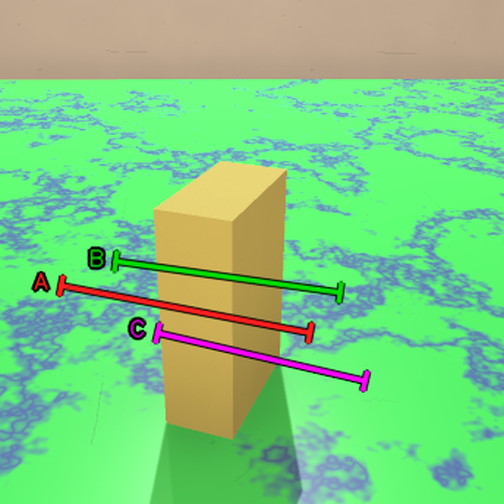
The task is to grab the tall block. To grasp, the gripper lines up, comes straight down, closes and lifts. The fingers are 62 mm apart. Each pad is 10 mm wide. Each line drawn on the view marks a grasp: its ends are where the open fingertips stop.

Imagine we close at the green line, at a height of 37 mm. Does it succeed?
Yes
